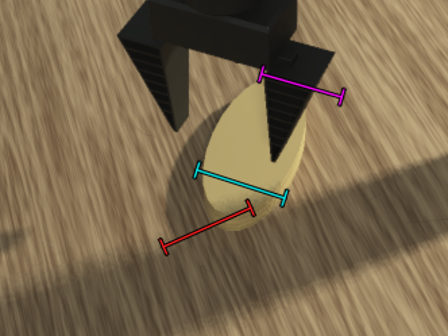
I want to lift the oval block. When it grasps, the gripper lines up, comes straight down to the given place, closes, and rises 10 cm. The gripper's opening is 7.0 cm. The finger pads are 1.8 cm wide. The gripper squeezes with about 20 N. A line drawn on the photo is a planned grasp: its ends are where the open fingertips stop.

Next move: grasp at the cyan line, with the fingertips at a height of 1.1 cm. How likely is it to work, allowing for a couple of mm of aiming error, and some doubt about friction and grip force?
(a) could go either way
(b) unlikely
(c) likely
c
